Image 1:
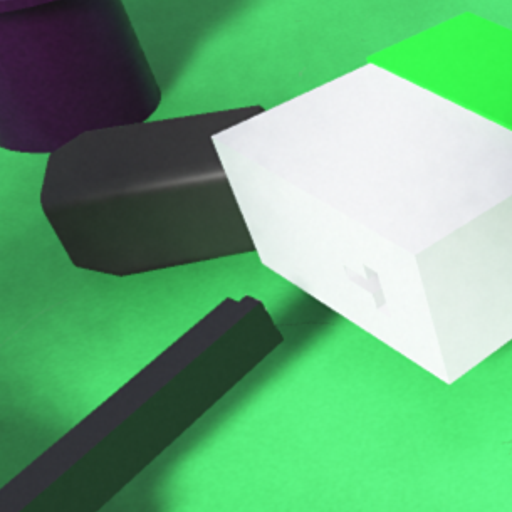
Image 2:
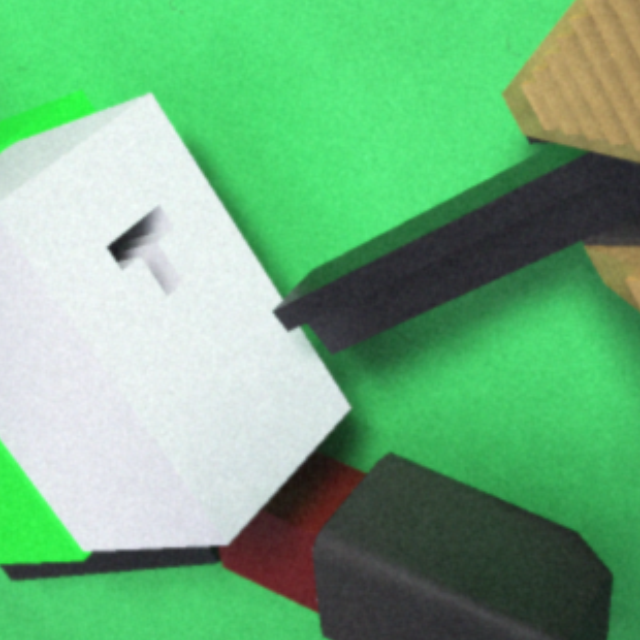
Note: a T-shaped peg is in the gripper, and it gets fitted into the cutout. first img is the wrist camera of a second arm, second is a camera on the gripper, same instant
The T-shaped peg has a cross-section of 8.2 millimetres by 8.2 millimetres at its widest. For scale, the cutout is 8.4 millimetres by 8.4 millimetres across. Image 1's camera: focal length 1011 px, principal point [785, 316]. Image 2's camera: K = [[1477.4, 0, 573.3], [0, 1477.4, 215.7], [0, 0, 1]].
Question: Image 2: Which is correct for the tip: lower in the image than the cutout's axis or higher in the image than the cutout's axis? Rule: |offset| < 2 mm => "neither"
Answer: Lower
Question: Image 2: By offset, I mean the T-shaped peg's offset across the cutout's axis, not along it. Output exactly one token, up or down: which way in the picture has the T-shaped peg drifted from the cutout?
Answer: down
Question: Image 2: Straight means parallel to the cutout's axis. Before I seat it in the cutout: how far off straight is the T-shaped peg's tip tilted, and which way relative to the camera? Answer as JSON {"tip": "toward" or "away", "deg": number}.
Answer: {"tip": "toward", "deg": 2}
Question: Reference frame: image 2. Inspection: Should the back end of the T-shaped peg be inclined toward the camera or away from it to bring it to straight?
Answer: The back end should be inclined 2° toward the camera.
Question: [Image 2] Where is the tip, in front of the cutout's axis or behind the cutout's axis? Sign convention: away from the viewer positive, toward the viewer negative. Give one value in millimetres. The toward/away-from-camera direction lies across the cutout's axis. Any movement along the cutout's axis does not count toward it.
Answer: 11
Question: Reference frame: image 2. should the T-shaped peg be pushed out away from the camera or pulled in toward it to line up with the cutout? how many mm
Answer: pulled in toward the camera, 11 mm
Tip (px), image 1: [252, 311]
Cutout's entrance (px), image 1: [364, 283]
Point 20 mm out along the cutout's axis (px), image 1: [233, 364]
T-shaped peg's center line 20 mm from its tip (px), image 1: [136, 412]
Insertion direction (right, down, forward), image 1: [0.58, -0.54, 0.62]
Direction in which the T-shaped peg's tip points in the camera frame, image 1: [0.44, -0.67, 0.60]
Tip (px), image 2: [313, 320]
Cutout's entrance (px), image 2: [154, 257]
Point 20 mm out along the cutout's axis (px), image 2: [275, 227]
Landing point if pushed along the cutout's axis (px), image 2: [254, 331]
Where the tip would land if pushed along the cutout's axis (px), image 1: [313, 275]
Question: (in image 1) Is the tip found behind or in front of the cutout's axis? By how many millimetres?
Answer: 14 mm behind
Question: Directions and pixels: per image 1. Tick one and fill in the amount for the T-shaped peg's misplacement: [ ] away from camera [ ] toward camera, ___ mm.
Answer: Away from camera, 14 mm
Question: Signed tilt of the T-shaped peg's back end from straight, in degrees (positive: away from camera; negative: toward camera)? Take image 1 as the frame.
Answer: -3°
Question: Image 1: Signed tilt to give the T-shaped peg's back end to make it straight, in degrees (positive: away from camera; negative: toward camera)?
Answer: +3°
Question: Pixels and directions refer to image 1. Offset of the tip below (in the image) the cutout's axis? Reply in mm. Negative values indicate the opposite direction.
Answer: -5
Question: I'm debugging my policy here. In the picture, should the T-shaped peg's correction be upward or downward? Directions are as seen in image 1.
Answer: Downward
